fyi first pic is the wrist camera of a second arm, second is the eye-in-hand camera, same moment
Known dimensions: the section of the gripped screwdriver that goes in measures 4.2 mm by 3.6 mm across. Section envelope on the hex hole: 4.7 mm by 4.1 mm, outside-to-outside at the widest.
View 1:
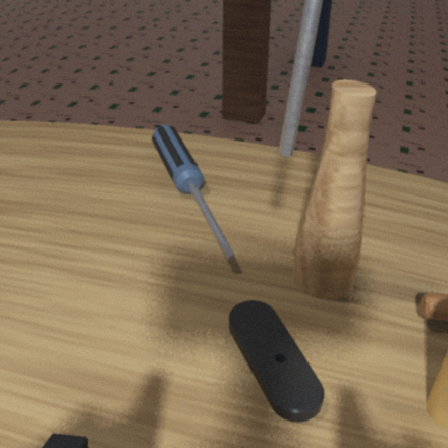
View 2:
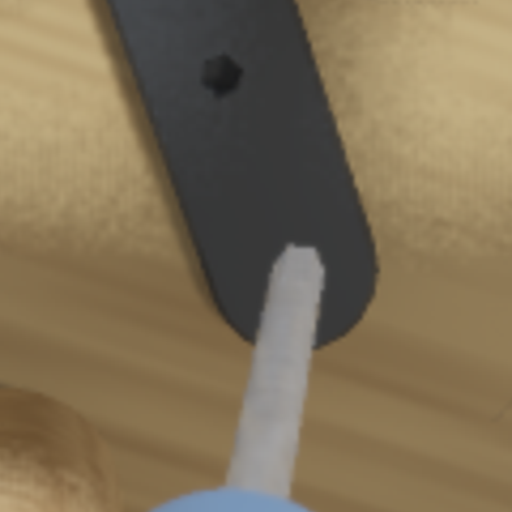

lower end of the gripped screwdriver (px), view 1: (285, 154)
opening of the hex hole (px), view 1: (280, 357)
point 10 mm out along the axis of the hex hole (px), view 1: (282, 340)
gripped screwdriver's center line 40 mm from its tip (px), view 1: (310, 19)
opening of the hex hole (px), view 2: (221, 77)
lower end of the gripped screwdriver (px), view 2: (299, 267)
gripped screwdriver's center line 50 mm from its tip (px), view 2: (258, 484)
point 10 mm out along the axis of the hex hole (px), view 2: (222, 93)
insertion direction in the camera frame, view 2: [0.05, -0.43, 0.90]
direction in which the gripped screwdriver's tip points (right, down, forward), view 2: [0.15, -0.45, 0.88]
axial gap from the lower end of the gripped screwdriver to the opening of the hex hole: 89.2 mm
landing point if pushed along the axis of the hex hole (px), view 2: (268, 71)
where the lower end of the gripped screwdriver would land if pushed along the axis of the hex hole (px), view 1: (266, 359)
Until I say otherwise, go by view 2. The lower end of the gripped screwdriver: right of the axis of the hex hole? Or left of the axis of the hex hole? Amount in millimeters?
right, 5.5 mm
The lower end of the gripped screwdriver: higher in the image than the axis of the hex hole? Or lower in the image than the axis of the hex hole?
higher
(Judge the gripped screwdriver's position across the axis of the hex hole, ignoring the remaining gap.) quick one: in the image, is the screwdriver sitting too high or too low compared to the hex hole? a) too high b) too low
a
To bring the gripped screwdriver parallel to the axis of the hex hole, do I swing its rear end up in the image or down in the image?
up
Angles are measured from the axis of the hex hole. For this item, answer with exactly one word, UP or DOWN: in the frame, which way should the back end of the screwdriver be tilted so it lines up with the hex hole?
UP
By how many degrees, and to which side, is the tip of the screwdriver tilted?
5.3° to the right
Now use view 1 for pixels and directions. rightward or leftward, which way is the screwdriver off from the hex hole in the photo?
leftward
